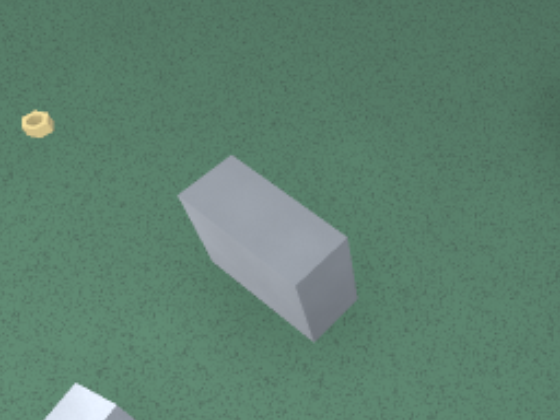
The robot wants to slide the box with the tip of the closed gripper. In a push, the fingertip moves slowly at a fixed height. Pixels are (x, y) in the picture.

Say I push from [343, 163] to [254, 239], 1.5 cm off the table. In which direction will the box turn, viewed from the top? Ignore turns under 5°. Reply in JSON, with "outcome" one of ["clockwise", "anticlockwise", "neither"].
{"outcome": "anticlockwise"}
